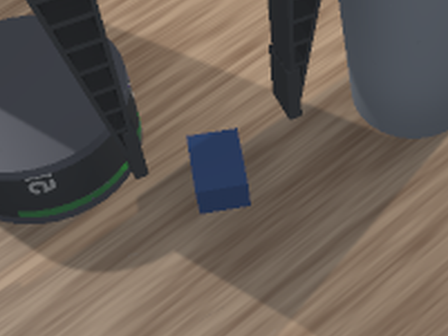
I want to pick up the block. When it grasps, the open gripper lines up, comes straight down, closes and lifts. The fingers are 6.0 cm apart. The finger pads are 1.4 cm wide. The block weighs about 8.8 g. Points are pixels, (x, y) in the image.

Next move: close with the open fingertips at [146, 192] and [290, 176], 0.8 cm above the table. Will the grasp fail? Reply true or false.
false
